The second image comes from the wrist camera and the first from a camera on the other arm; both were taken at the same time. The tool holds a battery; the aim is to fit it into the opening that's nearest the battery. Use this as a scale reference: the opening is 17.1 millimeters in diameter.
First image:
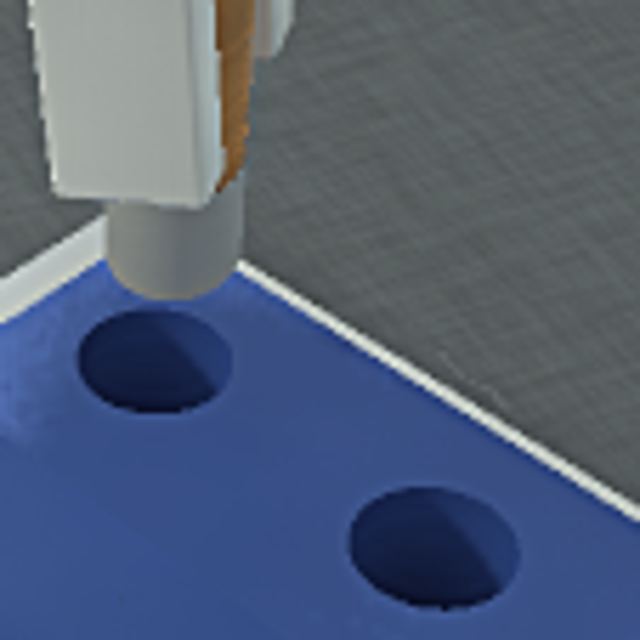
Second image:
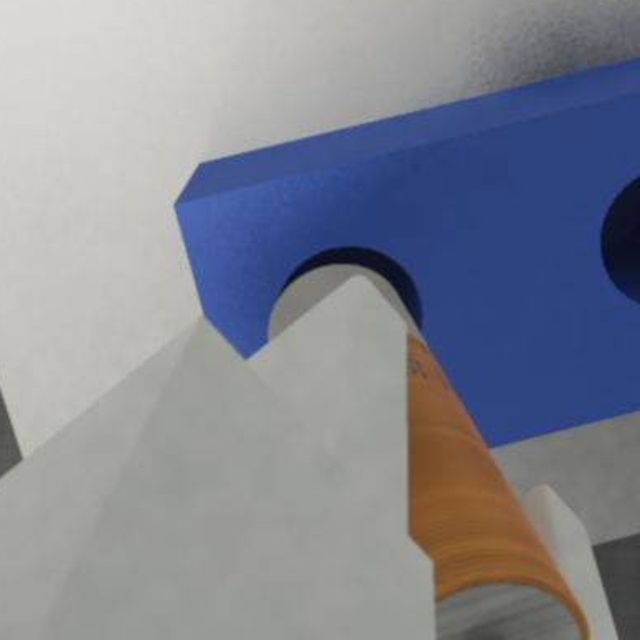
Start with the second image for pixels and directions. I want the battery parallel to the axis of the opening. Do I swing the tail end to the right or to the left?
left
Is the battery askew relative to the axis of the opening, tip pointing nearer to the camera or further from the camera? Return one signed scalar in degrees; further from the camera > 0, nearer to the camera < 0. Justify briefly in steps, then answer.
If it were straight, the battery would be seen about 16° from end-on
It's seen about 27° from end-on
Its tail end leans 27 - 16 = 11° further from the camera, so its tip points nearer to the camera
Final answer: -11
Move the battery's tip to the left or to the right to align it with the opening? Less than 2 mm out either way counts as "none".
none
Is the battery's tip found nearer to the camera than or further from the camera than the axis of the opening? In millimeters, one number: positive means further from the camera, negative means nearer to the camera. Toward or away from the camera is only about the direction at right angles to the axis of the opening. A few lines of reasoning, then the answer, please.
The second image: tip at [336, 327], opening at [349, 318]
The first image: tip at [172, 249], opening at [154, 360]
Let g be the gap along the axis, d the offset away from the second image's camera, and s the offset to the right in the second image
s ≈ -1.5 mm
In the second image it looks 0.6 mm out along the axis: 0.28 g + 0.96 d + 0.02 s = 0.6
In the first image it looks 11.6 mm out along the axis: 0.75 g - 0.48 d - 0.46 s = 11.6
Solving: g = 12.6 mm, d = -3.0 mm
Final answer: -3.0
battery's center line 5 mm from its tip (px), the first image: [173, 217]
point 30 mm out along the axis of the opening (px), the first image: [173, 128]
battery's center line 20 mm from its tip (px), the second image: [377, 424]
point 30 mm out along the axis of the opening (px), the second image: [368, 410]
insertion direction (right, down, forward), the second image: [-0.09, -0.20, 0.98]
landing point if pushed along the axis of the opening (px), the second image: [331, 296]
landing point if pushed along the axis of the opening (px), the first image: [165, 341]
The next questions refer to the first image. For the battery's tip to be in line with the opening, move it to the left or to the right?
left
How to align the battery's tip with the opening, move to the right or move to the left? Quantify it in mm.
1.0 mm left
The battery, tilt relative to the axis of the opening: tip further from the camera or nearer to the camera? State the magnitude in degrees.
12° further
